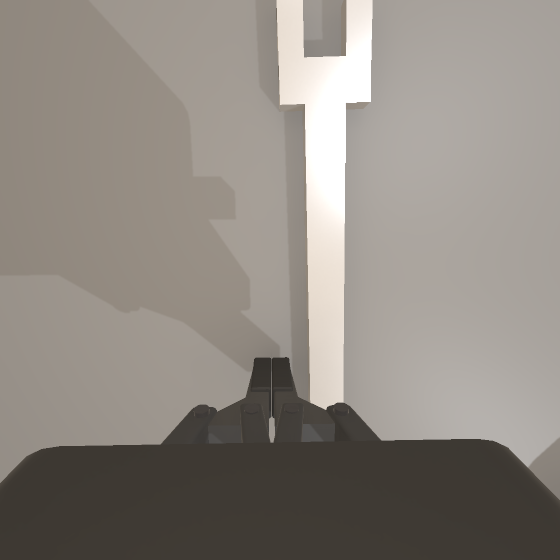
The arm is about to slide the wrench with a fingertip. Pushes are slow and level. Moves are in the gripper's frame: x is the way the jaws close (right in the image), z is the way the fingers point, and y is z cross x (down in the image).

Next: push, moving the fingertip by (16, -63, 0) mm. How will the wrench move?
It slides along with almost no turn.
